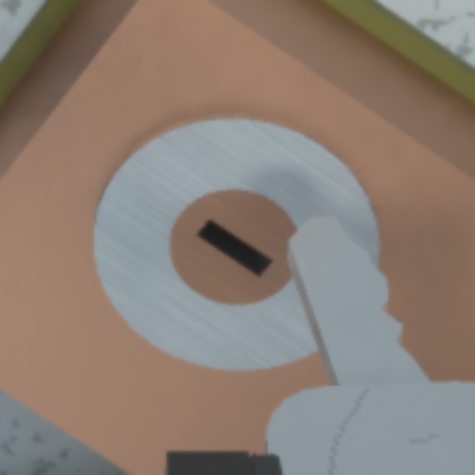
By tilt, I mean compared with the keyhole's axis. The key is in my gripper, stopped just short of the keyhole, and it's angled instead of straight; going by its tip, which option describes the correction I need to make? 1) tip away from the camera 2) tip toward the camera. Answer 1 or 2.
1

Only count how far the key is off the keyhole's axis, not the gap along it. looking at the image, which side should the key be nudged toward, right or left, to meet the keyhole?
left

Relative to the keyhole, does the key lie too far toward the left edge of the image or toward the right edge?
It lies too far toward the right edge.

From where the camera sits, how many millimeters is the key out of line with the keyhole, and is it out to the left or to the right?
8.9 mm, to the right

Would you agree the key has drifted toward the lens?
Yes

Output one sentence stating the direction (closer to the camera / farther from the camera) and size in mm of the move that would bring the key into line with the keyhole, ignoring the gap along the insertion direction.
Move it 9.6 mm farther from the camera.

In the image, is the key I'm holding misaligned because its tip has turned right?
No

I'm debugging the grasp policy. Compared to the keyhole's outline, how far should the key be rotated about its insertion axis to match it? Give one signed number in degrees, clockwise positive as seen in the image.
34°

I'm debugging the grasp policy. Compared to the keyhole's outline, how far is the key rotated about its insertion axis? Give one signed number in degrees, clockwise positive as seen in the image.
-34°

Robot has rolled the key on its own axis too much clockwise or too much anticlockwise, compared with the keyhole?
anticlockwise
